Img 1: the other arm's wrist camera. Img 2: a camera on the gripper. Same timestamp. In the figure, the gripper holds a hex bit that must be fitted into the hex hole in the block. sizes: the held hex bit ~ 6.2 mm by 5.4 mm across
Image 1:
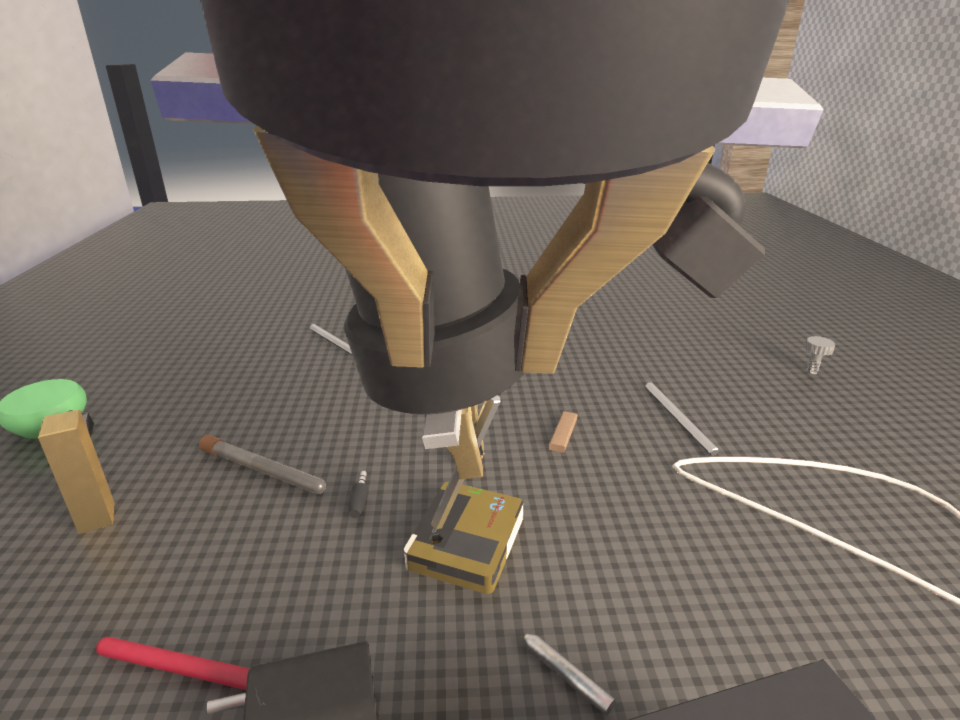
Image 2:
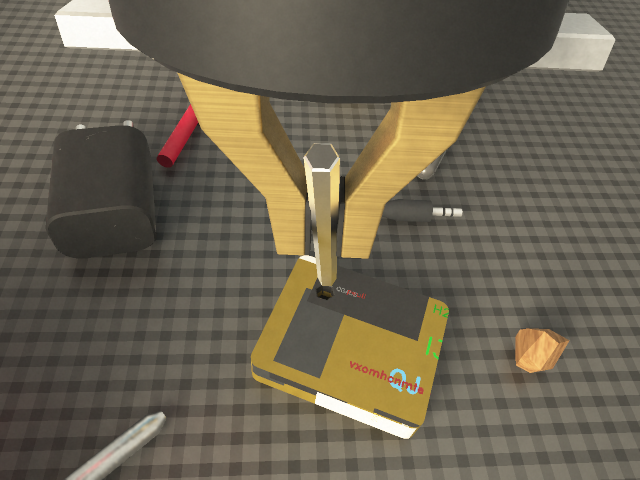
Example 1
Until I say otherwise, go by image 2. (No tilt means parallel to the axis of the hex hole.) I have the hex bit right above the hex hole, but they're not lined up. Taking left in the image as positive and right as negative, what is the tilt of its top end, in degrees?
3°
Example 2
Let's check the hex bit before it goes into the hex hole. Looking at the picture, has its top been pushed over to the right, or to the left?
Left
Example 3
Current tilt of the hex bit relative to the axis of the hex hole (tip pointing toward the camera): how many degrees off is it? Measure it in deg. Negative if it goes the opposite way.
-19
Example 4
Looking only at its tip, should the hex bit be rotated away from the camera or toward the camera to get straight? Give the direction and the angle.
Toward the camera, 19°
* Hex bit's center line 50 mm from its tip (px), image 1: (469, 453)
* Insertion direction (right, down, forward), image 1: [0.01, 0.89, 0.46]
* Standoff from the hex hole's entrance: 0.0094 m
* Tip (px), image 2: (327, 278)
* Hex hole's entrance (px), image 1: (435, 538)
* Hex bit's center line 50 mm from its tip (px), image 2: (324, 225)
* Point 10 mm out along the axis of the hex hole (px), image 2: (327, 275)
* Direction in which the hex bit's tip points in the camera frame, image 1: [-0.32, 0.79, 0.53]
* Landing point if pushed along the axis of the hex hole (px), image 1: (437, 538)
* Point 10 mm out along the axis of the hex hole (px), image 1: (435, 523)
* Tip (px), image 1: (436, 524)
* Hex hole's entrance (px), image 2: (324, 291)
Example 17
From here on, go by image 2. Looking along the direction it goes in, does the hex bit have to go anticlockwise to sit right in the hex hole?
No
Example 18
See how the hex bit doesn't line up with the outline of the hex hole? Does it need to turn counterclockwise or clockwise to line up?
clockwise
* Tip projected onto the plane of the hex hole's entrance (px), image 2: (324, 293)
